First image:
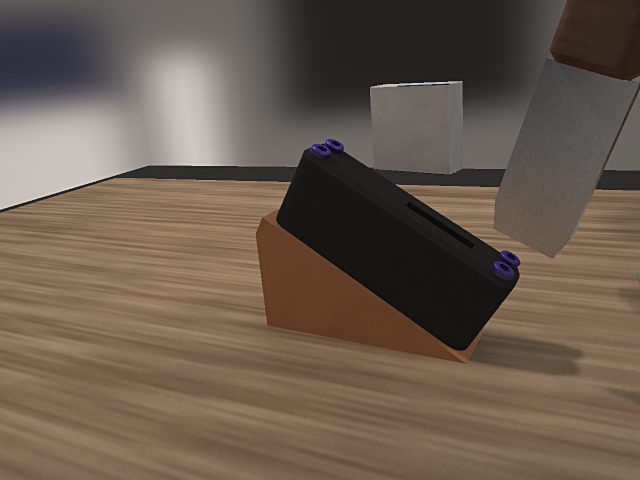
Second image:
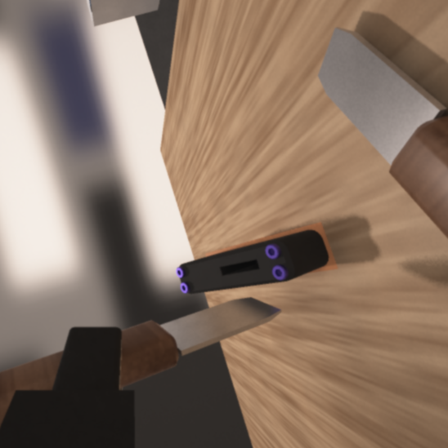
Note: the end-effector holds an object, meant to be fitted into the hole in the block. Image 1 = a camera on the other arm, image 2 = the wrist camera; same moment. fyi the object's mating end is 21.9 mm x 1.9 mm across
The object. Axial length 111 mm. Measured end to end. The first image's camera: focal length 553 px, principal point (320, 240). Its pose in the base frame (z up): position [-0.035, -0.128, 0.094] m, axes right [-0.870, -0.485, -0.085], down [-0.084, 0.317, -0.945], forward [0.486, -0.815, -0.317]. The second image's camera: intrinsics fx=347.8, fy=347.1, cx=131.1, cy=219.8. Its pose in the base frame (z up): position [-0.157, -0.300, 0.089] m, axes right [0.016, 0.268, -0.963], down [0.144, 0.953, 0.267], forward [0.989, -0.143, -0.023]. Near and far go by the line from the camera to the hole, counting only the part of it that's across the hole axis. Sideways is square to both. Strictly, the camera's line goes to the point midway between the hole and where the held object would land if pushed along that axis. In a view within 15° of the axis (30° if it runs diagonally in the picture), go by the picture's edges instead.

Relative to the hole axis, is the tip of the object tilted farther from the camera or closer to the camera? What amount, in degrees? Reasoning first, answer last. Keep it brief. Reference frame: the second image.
If it were straight, the object would be seen about 42° from end-on
It's seen about 55° from end-on
Its back end leans 55 - 42 = 13° farther from the camera, so its tip points closer to the camera
So: 13° closer
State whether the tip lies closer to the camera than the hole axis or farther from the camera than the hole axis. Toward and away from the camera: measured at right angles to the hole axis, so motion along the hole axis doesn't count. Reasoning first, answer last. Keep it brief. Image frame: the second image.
The second image: tip at (265, 304), hole at (238, 268)
The first image: tip at (522, 242), hole at (439, 224)
Let g be the gap along the axis, d the offset away from the second image's camera, and s the offset downward in the second image
s ≈ 18.6 mm
In the second image it looks -4.7 mm out along the axis: 0.69 g + 0.72 d - 0.05 s = -4.7
In the first image it looks 20.8 mm across the axis (right is positive): -1.0 d + 0.07 s = 20.8
Solving: g = 14.9 mm, d = -19.5 mm
So: closer
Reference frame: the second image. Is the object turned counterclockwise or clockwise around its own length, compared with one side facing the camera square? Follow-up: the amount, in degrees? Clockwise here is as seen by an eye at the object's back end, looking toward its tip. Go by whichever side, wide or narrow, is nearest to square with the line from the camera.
30° clockwise
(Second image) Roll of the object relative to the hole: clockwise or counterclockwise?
clockwise
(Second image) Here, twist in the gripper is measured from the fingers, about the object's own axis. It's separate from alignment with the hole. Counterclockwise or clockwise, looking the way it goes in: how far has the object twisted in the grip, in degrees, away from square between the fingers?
counterclockwise, 11 degrees
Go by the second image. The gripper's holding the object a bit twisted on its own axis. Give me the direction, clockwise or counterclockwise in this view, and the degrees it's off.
Counterclockwise, 11°
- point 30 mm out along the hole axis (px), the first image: (491, 141)
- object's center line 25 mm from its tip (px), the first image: (558, 153)
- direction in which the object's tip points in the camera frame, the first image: [-0.18, 0.87, 0.45]
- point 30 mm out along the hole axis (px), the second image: (193, 283)
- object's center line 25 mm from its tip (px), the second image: (213, 323)
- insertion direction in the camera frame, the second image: [0.83, -0.16, 0.53]
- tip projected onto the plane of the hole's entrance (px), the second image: (287, 294)
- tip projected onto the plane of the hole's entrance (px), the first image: (491, 284)
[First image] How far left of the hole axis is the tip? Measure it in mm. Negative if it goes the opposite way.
-22.0
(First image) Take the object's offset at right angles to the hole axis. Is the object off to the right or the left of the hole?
It's off to the right.
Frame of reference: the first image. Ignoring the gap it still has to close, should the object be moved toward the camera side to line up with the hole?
No
